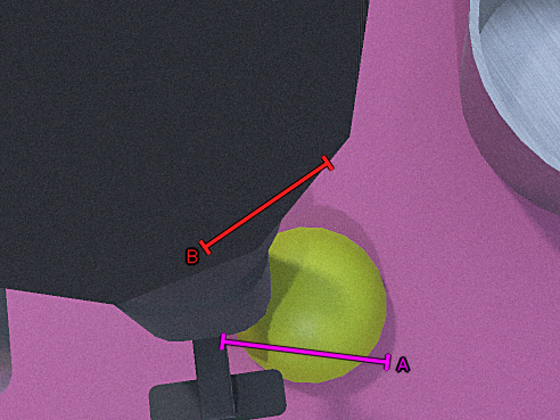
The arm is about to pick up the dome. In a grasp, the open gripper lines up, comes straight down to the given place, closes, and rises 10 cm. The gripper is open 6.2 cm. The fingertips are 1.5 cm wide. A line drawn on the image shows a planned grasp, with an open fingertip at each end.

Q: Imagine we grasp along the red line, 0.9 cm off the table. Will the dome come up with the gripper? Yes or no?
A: No
